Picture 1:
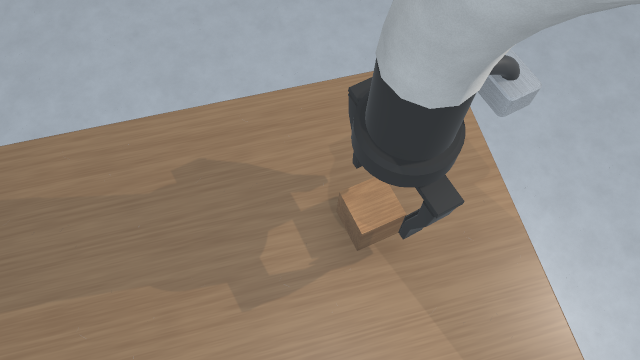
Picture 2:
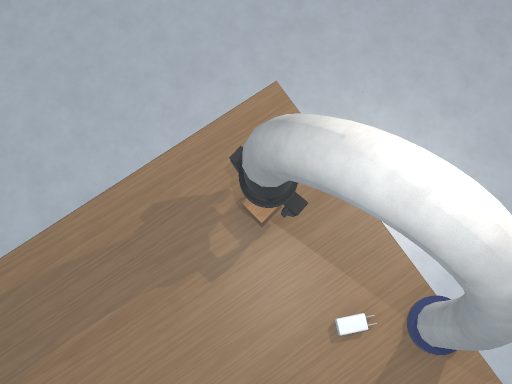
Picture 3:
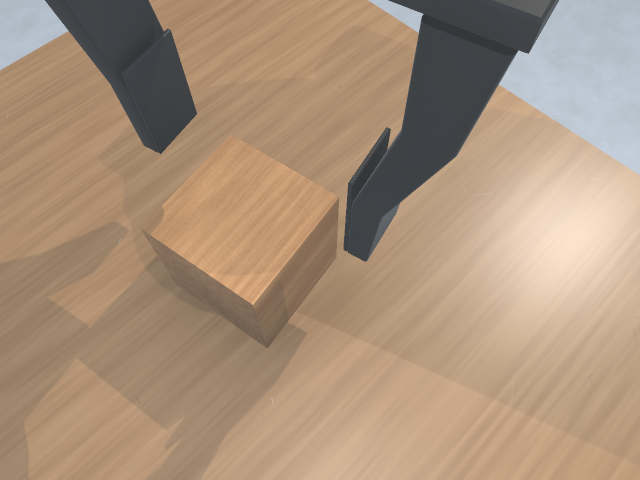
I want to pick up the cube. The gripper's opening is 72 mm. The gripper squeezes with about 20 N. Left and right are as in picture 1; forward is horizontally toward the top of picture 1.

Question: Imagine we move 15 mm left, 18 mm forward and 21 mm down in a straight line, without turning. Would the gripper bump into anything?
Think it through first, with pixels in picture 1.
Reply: Path of the gripper's tip: (386, 194) to (366, 186)
Height above the table: 45 mm to 24 mm
After 15 mm, a finger hits the cube at (404, 218).
Answer: Yes.
